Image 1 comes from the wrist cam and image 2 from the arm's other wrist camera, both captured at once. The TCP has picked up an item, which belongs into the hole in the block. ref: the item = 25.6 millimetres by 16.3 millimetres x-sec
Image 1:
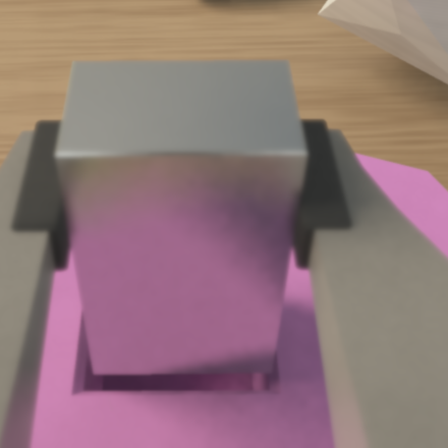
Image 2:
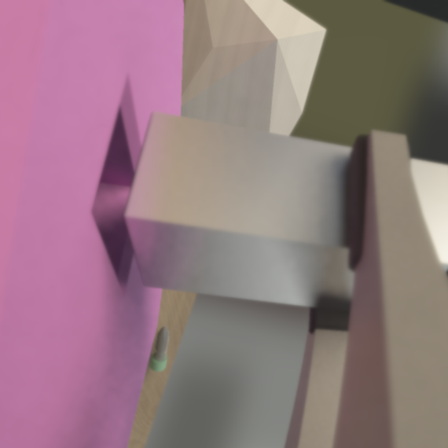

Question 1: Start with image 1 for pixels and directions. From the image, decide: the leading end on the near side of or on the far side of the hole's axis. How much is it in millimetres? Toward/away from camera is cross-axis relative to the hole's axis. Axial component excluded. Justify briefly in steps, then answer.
Image 1: leading end at [182, 325], hole at [176, 332]
Image 2: leading end at [146, 206], hole at [125, 196]
Let g be the gap along the axis, d the offset away from image 1's camera, and s the offset to the right in image 1
s ≈ 0.9 mm
In image 1 it looks 1.0 mm out along the axis: 0.56 g + 0.83 d - 0.01 s = 1.0
In image 2 it looks 3.0 mm out along the axis: 0.98 g + 0.09 d + 0.17 s = 3.0
Solving: g = 3.0 mm, d = -0.8 mm
Answer: near side, 0.8 mm
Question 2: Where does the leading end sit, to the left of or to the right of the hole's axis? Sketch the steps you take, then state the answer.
Leading end at [182, 325], hole at [176, 332]
Gap along the axis ≈ 3.0 mm
Pushed straight in, it lands at [182, 337]
Its miss has a component of 5.9 px right
Scale that way ≈ 6.43 px/mm
Offset = 5.9 / 6.43 = 0.9 mm
Answer: right
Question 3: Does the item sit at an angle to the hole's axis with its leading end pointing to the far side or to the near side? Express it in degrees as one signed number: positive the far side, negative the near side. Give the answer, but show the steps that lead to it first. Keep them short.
If it were straight, the item would be seen about 35° from end-on
It's seen about 33° from end-on
Its tail end leans 35 - 33 = 2° to the near side, so its leading end points to the far side
Answer: 2
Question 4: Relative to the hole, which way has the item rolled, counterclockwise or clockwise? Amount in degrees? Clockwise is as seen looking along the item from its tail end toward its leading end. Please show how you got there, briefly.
Across its leading end, its midline runs from [98, 326] to [266, 325]
Matched to the hole, that would run from [98, 326] to [266, 325]
So it's rolled about 0°
Answer: 0°
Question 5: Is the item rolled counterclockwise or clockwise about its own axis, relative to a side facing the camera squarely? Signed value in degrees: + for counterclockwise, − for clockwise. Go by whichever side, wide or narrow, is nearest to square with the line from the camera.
0
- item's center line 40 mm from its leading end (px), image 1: [181, 128]
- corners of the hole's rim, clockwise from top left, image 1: [93, 286], [259, 285], [270, 385], [82, 386]
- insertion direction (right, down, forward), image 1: [0.00, 0.75, 0.66]
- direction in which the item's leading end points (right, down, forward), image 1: [0.00, 0.73, 0.69]
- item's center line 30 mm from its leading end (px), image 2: [342, 235]
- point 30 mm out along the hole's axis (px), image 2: [325, 221]
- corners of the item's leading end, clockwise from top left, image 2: [151, 110], [163, 200], [142, 286], [122, 215]
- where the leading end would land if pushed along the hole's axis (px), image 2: [125, 203]
